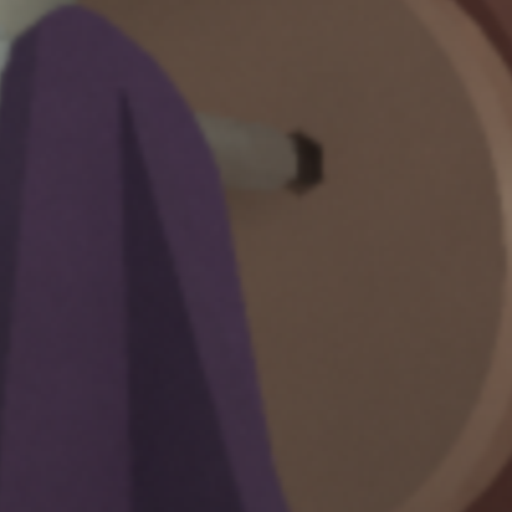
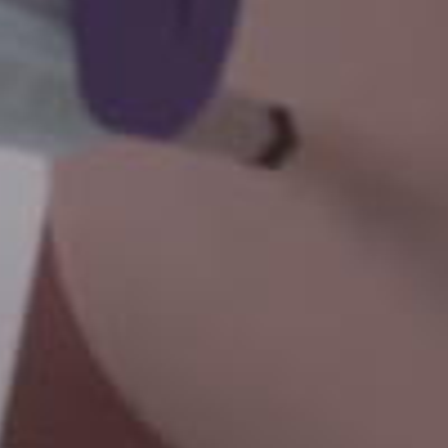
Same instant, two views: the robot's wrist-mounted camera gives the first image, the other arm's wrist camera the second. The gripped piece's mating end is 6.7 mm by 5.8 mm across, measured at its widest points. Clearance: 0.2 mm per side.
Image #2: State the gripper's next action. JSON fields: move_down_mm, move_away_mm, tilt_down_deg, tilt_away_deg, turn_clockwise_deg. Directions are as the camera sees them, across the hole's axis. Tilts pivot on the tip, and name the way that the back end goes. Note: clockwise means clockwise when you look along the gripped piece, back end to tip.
{"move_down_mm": 0.0, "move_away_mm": -0.1, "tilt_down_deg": 0, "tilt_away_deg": 0, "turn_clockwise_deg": 0}

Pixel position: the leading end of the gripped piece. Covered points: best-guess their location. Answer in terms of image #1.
(273, 158)

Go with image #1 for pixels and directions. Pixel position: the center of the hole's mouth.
(298, 163)

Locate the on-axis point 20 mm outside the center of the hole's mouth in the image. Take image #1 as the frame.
(201, 149)

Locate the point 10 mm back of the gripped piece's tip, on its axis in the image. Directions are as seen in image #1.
(225, 151)

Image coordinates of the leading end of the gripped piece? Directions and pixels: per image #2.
(243, 129)

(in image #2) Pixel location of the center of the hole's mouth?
(265, 136)

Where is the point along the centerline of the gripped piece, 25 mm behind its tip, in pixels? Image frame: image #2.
(139, 96)

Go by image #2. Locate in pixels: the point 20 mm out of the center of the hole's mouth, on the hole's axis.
(187, 111)

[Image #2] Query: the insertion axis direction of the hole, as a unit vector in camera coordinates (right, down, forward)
[0.42, 0.16, 0.89]

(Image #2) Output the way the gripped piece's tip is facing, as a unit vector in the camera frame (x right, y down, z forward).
[0.42, 0.16, 0.89]

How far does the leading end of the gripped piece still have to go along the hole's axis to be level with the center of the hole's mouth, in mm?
5.6 mm

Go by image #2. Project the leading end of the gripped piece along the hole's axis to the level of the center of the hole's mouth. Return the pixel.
(264, 135)

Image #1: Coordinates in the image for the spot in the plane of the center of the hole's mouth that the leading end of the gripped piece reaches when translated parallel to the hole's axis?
(299, 162)
